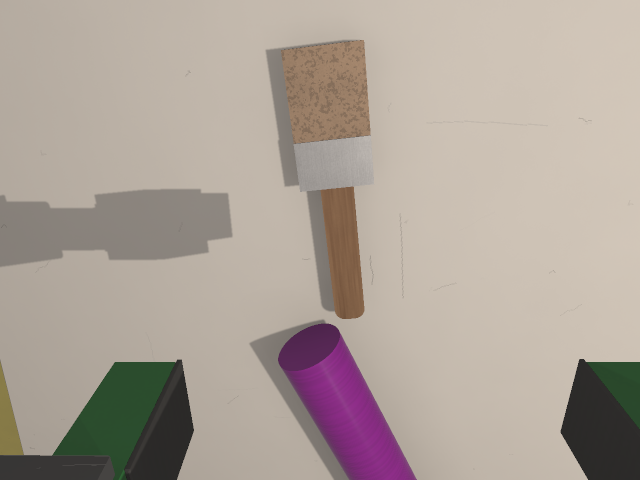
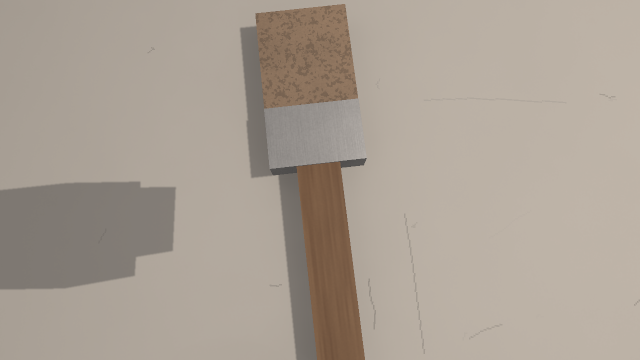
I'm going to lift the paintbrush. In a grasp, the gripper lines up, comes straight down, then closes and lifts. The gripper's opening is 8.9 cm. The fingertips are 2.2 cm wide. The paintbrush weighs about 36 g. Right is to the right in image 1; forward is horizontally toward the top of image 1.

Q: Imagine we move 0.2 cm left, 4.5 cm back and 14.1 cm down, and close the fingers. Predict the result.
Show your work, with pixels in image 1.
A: Open fingertips: (265, 277) and (425, 276)
Their height above the table: 2.3 cm
Way in: clear.
Between the pads: nothing. They close 1.1 cm short of it.
Answer: The fingers miss it, and close on air.

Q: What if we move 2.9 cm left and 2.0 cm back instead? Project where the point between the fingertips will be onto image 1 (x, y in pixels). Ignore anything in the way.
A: (257, 455)

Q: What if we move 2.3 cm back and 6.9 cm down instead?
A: (357, 314)

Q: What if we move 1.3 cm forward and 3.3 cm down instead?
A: (368, 277)

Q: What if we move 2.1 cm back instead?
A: (372, 459)

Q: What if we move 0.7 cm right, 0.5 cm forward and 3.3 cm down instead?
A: (392, 304)

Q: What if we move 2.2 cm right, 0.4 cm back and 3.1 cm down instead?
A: (441, 335)
